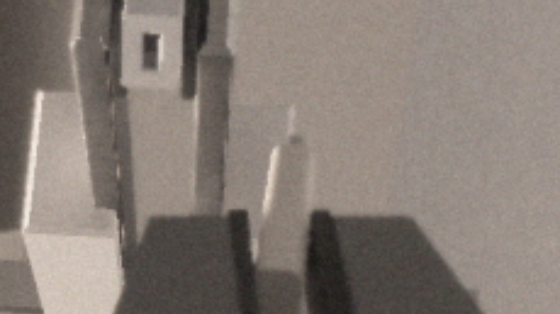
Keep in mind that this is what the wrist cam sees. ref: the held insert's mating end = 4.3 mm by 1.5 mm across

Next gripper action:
Swing the held insert's back end 5° right, pivoting on its leading end. Shift the held insert 17 mm left and 1 mm farther from the camera. Then slide it straight in.
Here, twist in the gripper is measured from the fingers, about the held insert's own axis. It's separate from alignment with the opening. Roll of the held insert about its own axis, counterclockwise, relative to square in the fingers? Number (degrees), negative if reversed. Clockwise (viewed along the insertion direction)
0
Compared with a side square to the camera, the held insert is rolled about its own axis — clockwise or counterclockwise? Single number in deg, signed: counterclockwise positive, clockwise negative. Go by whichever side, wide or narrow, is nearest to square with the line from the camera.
3
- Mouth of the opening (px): (150, 52)
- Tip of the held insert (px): (295, 147)
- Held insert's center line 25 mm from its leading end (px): (278, 277)
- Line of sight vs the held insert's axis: 30°
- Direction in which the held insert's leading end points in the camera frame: [0.16, -0.53, 0.84]
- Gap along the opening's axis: 22 mm
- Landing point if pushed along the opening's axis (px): (292, 54)
